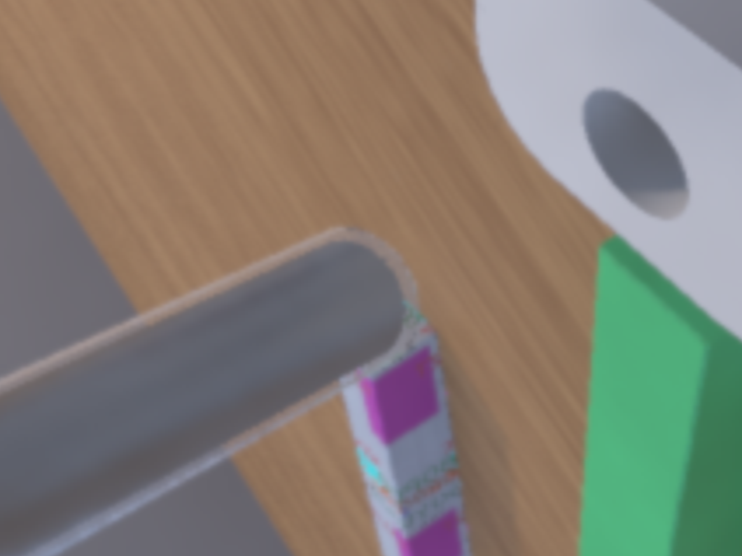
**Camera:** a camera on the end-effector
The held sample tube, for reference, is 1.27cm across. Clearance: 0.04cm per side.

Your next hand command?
Tilt the held sample tube's rear end 4 degrees toward the bottom of the picture and 31 degrees to the far side, pivoting on its tip. Move the held sample tube 2 mm toward the bottom of the picture and 2 mm to the near side. Then slide it straight in.

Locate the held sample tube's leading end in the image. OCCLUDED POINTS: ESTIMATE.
(365, 293)

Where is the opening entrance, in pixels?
(633, 154)

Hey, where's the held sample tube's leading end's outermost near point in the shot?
(408, 268)

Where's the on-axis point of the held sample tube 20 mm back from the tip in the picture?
(209, 373)

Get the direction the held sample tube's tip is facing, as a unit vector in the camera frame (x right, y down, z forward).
[0.71, -0.31, 0.64]

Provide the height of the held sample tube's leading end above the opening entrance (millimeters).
27 mm
